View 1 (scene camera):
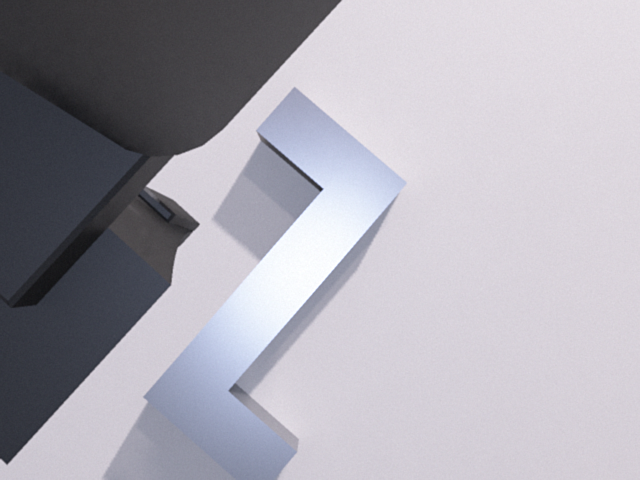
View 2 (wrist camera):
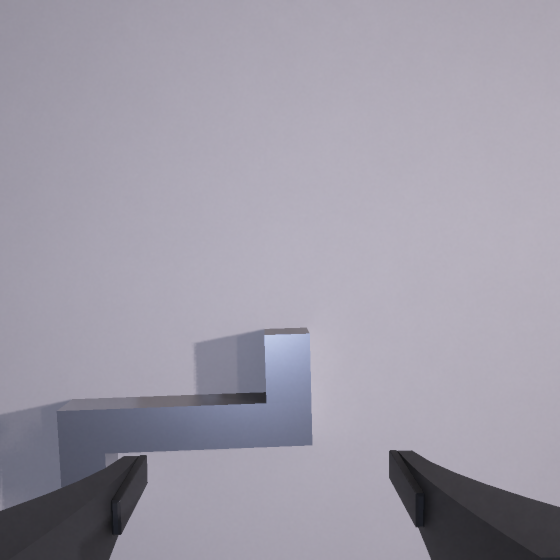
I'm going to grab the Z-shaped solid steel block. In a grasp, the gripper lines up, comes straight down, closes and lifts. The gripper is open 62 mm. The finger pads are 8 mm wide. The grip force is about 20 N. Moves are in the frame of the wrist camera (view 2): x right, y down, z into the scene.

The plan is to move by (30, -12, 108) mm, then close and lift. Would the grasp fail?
Yes.

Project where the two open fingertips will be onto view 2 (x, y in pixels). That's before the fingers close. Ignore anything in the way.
(273, 353) and (397, 352)

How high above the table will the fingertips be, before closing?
-14 mm

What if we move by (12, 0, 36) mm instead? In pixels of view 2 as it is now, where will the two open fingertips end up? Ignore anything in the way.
(215, 423) and (398, 420)

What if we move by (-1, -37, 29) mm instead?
(169, 315) and (362, 313)

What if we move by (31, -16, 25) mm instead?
(269, 384) and (466, 380)
